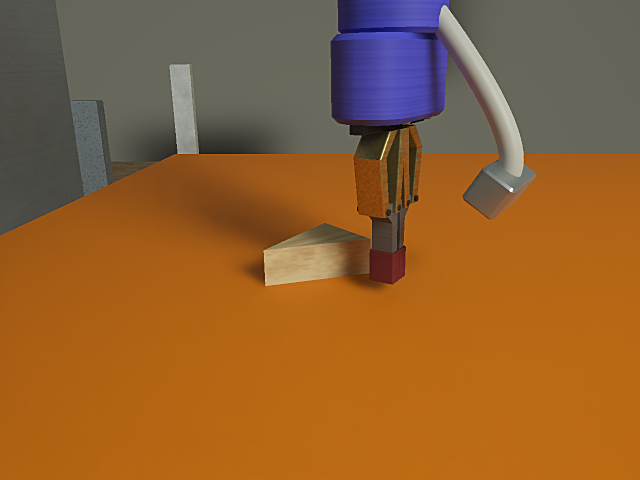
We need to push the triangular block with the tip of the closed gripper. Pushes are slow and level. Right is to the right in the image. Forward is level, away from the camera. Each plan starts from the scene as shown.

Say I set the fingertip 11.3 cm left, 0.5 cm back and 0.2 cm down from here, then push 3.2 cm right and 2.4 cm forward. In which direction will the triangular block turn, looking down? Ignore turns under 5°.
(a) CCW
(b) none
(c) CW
b

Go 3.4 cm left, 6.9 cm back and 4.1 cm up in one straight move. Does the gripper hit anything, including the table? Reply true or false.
false

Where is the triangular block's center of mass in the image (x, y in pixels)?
[321, 253]

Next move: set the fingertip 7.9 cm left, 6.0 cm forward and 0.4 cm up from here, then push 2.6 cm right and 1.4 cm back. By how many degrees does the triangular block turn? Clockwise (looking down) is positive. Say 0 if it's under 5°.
0

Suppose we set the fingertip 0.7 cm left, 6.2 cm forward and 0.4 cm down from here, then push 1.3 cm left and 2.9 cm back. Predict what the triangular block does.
It slides, and turns clockwise by about 30° (seen from above).

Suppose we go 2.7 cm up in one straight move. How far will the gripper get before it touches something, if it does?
All the way

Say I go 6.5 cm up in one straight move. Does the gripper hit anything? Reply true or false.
false

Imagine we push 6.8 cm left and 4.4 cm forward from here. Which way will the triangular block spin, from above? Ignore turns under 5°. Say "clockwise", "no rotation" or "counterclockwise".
clockwise

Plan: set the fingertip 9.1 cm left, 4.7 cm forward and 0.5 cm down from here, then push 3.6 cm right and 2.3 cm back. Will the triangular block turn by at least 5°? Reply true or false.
true

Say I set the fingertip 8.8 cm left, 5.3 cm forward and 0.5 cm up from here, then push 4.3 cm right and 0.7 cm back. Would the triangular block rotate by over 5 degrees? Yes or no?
No
